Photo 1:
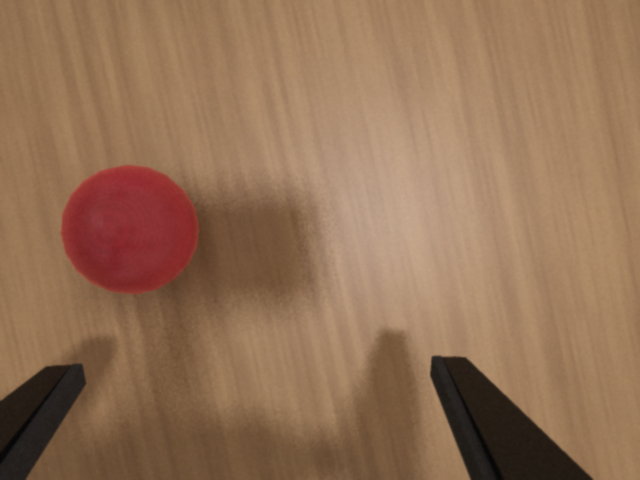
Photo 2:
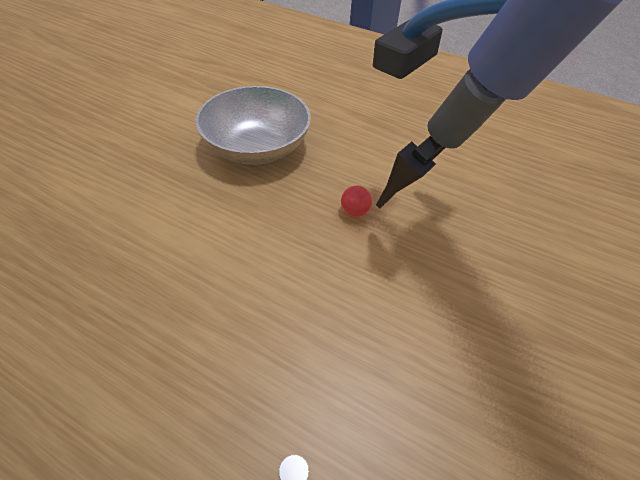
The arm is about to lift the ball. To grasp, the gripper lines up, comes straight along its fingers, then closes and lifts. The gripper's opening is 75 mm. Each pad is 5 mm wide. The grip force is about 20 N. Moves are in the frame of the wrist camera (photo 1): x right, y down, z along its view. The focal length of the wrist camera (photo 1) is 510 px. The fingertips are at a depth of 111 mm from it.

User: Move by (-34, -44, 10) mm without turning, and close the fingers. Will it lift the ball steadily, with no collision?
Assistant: No.
